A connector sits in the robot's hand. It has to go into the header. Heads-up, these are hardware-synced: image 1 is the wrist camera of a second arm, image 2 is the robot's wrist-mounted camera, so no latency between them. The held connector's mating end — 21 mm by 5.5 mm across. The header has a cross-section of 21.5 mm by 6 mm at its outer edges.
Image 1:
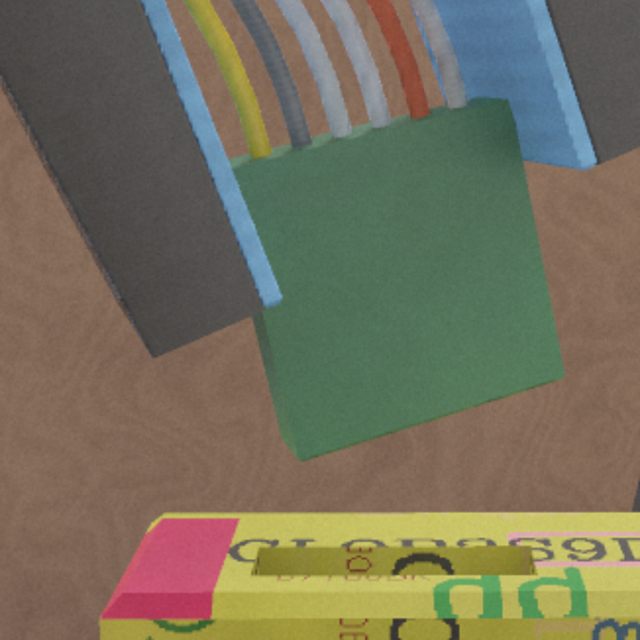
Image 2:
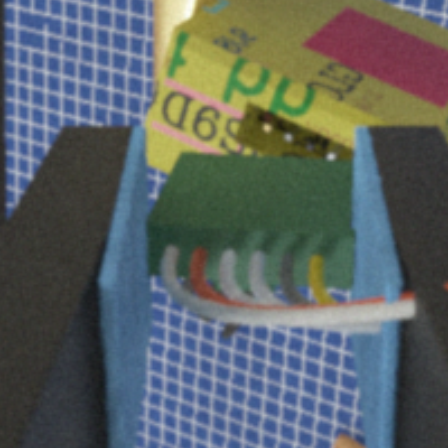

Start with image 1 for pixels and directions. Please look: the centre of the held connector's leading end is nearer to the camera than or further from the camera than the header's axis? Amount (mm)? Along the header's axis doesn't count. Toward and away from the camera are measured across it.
nearer, 0.8 mm

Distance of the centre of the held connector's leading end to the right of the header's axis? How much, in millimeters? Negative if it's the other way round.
2.3

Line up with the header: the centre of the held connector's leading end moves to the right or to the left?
left

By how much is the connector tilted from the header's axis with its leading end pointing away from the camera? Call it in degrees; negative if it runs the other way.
4

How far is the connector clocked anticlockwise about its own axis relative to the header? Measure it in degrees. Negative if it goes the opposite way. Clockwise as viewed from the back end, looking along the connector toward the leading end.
18

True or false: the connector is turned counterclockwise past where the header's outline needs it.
True

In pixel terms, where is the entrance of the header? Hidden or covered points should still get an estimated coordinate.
(394, 560)

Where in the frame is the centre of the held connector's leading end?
(425, 411)

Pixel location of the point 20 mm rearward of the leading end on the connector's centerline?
(367, 151)

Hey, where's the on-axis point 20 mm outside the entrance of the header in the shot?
(394, 304)

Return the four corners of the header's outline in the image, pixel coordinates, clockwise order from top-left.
(258, 546), (530, 546), (537, 575), (250, 576)

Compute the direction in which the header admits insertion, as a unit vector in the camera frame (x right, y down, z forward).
[0.00, 0.99, 0.15]

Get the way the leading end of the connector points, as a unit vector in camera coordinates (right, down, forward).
[0.21, 0.96, 0.21]

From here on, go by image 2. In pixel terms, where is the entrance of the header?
(316, 156)

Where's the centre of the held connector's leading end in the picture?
(269, 176)

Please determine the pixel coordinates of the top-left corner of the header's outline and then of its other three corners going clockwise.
(247, 100), (403, 171), (386, 211), (233, 141)

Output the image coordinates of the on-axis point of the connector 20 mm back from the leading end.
(246, 250)

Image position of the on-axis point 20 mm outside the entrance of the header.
(262, 216)

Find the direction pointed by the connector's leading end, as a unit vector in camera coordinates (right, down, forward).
[0.14, -0.41, 0.90]

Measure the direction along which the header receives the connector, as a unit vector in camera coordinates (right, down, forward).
[0.35, -0.38, 0.86]

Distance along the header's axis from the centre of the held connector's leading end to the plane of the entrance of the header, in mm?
12.0 mm

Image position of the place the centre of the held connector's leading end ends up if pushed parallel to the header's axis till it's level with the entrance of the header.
(302, 142)

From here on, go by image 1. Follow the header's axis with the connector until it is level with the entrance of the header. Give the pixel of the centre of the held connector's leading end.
(424, 564)
